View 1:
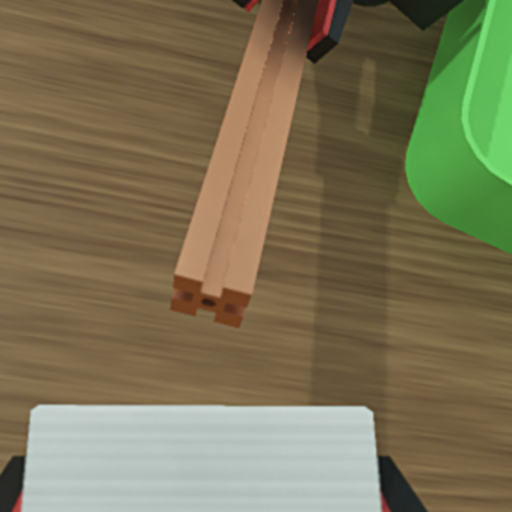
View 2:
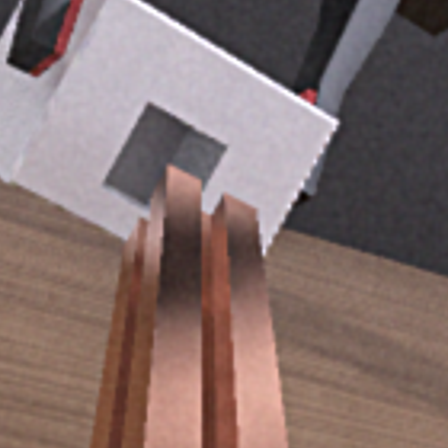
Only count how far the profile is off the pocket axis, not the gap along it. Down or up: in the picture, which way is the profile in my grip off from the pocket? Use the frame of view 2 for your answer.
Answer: down

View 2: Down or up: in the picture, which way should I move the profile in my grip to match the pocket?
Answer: up

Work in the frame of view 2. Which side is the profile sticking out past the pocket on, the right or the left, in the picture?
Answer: left

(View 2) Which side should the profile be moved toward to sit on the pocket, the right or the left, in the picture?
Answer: right

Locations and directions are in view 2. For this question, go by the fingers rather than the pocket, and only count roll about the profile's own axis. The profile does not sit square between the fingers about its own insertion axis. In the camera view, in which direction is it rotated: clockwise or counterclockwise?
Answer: Clockwise

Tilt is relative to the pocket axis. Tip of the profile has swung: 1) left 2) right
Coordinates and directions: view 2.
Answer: 2

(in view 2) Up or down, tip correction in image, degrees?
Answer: Down 6°

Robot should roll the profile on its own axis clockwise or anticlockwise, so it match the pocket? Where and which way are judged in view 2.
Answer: clockwise
